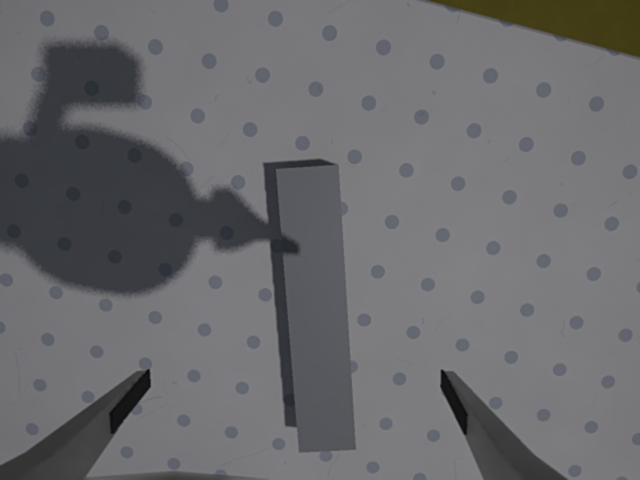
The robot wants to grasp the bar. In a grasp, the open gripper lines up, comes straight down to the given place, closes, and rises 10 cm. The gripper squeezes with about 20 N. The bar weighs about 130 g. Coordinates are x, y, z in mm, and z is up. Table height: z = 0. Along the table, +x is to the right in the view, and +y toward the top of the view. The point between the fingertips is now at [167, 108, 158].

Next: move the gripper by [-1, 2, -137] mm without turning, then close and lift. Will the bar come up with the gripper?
Yes.

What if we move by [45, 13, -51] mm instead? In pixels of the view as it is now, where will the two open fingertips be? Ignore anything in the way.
[314, 289] and [531, 288]

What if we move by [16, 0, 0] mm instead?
[207, 378] and [497, 378]

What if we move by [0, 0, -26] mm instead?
[177, 344] and [421, 344]

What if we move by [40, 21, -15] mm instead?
[295, 291] and [566, 290]
